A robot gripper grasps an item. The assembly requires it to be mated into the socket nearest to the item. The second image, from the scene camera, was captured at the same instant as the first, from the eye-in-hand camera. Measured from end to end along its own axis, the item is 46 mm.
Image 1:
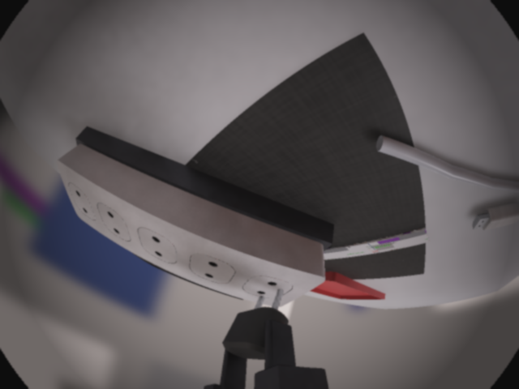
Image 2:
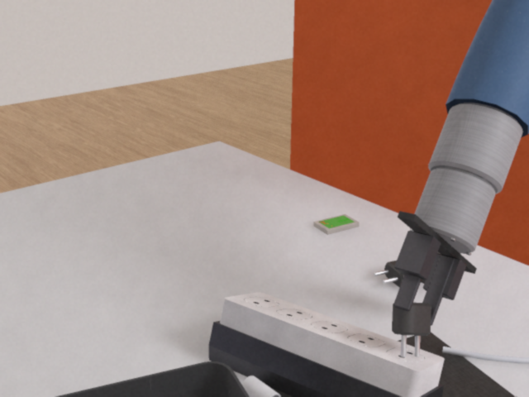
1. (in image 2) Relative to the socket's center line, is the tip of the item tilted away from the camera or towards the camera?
Towards

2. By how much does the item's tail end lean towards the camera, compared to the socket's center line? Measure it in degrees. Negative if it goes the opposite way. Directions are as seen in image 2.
-10.8

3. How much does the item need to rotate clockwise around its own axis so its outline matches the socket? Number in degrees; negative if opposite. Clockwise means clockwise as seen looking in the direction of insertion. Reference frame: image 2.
-17.5

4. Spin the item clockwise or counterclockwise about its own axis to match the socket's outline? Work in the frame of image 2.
Counterclockwise

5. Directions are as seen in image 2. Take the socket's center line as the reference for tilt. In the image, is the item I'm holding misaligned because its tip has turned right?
Yes

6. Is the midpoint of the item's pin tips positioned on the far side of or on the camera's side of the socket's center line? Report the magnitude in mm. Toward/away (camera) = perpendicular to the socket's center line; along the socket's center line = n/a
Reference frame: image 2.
6 mm to the camera's side

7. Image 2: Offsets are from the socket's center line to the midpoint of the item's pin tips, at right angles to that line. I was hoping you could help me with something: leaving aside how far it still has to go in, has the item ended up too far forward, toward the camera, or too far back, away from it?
forward

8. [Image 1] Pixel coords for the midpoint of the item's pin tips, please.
(271, 293)

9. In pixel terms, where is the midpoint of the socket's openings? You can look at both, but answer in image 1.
(266, 288)

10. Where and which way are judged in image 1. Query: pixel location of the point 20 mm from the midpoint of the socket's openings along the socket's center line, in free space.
(261, 316)

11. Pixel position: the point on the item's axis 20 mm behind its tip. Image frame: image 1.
(261, 318)

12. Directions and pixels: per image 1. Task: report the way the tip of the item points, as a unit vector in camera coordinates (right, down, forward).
[0.33, -0.42, 0.84]

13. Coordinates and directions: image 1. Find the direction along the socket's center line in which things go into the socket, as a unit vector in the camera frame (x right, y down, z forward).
[0.16, -0.61, 0.77]

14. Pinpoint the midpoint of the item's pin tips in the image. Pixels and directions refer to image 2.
(410, 356)

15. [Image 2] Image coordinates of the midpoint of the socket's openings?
(405, 354)

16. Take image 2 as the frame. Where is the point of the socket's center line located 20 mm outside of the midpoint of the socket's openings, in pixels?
(411, 332)

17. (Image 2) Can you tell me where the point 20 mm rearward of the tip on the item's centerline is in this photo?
(411, 332)

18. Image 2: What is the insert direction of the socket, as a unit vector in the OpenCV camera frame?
[-0.20, 0.97, 0.10]

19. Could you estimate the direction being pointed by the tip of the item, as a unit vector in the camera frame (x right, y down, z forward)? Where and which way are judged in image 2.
[-0.06, 0.99, -0.12]

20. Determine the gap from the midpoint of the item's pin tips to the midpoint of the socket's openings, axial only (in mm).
1

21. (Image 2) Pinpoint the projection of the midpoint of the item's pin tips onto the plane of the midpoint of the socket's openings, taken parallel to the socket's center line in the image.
(409, 357)

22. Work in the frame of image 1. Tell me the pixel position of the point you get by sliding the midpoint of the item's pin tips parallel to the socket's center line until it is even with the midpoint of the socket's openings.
(271, 292)

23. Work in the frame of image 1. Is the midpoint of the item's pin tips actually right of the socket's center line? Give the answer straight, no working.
Yes

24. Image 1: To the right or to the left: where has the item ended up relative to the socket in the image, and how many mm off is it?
To the right, 4 mm

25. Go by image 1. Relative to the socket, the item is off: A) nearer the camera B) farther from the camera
B

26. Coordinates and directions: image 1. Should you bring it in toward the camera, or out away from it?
In toward the camera
